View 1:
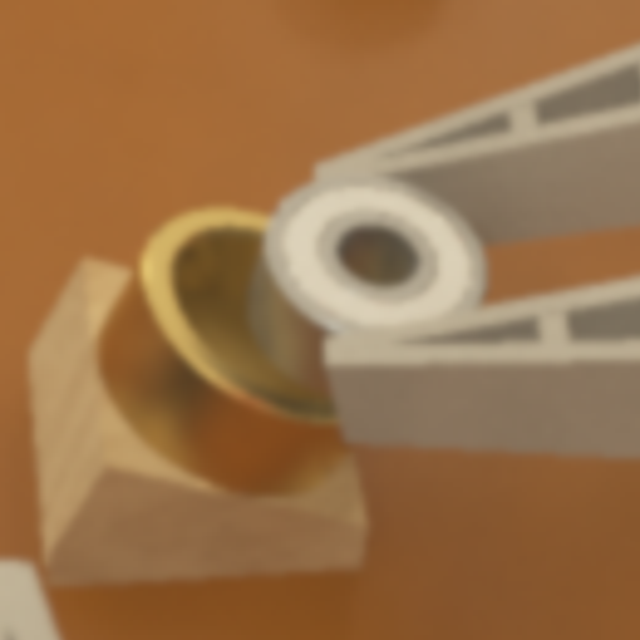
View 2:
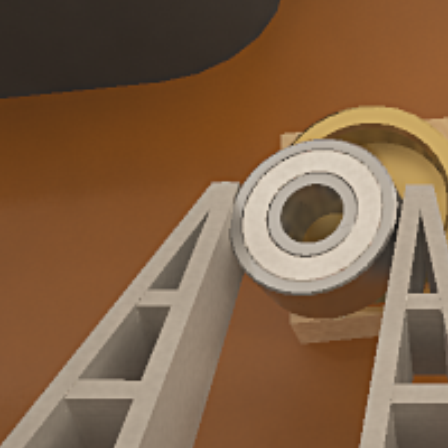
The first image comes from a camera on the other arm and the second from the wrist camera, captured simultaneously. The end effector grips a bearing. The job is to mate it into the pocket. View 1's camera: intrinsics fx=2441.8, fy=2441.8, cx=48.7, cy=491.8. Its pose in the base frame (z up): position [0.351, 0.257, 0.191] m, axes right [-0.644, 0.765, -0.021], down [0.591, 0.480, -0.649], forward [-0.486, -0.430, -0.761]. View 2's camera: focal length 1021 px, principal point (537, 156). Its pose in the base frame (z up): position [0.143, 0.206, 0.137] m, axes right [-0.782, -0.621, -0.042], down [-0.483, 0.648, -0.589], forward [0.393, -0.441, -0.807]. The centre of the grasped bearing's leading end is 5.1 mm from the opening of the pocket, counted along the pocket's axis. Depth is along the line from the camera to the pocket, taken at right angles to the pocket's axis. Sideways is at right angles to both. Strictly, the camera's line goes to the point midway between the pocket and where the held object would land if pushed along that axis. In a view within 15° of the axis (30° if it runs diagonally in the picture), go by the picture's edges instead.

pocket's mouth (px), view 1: (275, 310)
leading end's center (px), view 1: (355, 318)
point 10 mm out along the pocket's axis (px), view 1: (323, 239)
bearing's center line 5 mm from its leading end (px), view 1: (367, 283)
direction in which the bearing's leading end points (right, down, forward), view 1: [-0.13, 0.59, 0.79]
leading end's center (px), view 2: (332, 241)
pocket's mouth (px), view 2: (368, 204)
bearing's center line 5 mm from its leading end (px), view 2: (321, 226)
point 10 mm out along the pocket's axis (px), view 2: (355, 190)
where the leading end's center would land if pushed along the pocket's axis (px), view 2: (339, 246)
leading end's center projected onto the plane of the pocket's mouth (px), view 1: (330, 354)
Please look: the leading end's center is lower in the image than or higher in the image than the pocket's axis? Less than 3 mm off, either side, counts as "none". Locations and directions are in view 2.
lower
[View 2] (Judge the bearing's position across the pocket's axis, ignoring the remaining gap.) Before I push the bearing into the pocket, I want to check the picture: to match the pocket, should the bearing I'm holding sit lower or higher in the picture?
higher
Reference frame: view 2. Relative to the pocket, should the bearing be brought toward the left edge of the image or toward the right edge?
It should be brought toward the right edge.
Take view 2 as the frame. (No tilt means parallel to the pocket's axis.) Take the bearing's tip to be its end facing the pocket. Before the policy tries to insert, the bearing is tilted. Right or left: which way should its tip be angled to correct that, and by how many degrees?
Left, 6 degrees
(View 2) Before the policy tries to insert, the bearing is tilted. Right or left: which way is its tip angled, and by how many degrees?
Right, 6 degrees
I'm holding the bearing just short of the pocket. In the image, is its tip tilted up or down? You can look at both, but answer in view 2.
Down
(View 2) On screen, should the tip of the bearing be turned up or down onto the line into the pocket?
up
